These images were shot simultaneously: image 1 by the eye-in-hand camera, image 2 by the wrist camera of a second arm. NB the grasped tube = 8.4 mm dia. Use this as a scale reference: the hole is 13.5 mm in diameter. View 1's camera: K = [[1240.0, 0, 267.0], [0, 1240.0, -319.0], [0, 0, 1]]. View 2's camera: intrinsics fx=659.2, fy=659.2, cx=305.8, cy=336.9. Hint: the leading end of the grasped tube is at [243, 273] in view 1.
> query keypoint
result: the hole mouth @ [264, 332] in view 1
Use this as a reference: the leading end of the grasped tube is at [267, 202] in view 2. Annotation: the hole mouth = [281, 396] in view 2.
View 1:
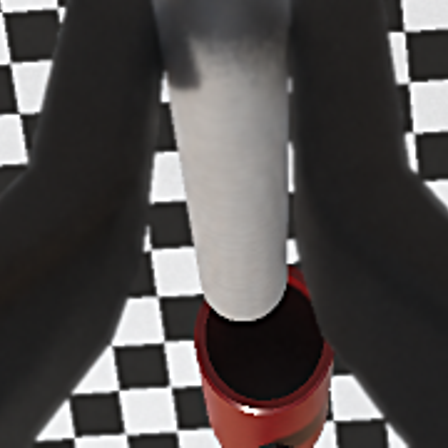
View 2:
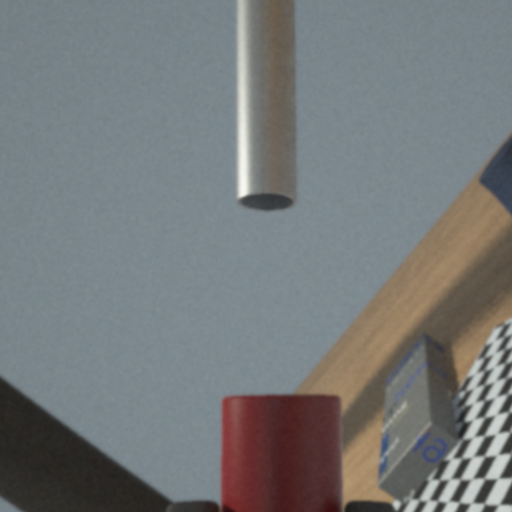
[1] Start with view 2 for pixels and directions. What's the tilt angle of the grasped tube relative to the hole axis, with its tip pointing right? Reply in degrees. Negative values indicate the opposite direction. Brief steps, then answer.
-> Tip at [267, 202]
20 mm back along its center line: [266, 68]
If it were straight, that would be at [266, 68]
The difference has a component of 0.0 px left
At about 6.94 px/mm, that's 0.0 / 6.94 = 0.0 mm
Its rear end leans asin(0.0 / 20) = 0° that way
Final answer: 0
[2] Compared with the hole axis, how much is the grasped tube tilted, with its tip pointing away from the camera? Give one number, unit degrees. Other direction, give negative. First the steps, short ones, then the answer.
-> Tip at [267, 202]
20 mm back along its center line: [266, 68]
If it were straight, that would be at [266, 68]
The difference has a component of 0.0 px towards the camera
At about 3.65 px/mm, that's 0.0 / 3.65 = 0.0 mm
Its rear end leans asin(0.0 / 20) = 0° that way
Final answer: 0
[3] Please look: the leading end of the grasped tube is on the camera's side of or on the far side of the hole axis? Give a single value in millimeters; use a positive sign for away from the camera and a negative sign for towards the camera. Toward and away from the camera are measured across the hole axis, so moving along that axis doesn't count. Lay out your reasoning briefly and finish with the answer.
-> View 2: tip at [267, 202], hole at [281, 396]
View 1: tip at [243, 273], hole at [264, 332]
Let g be the gap along the axis, d the offset away from view 2's camera, and s the offset to the right in view 2
s ≈ -1.8 mm
In view 2 it looks 27.2 mm out along the axis: 1.0 g - 0.03 d = 27.2
In view 1 it looks -1.8 mm across the axis (right is positive): -0.99 d + 0.17 s = -1.8
Solving: g = 27.2 mm, d = 1.5 mm
Final answer: 1.5
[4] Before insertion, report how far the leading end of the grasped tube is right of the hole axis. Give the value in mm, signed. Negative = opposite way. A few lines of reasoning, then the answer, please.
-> Tip at [267, 202], hole at [281, 396]
Gap along the axis ≈ 27.3 mm
Pushed straight in, it lands at [268, 396]
Its miss has a component of 13.6 px left
Scale that way ≈ 7.44 px/mm
Offset = 13.6 / 7.44 = 1.8 mm
Final answer: -1.8
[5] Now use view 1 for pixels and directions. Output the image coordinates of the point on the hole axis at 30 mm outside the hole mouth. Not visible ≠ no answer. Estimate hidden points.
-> [261, 246]
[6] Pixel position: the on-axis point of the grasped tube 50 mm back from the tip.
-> [224, 36]
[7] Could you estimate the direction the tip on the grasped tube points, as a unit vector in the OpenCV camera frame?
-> [0.01, 0.67, 0.75]
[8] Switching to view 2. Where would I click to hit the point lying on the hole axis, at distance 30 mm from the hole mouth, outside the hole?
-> [280, 179]
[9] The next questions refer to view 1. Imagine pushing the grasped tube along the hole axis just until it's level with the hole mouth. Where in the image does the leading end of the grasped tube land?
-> [249, 349]
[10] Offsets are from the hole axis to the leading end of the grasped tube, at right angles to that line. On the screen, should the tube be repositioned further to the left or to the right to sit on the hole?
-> It should be repositioned further to the right.
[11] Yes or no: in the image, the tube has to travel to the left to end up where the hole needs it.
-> No
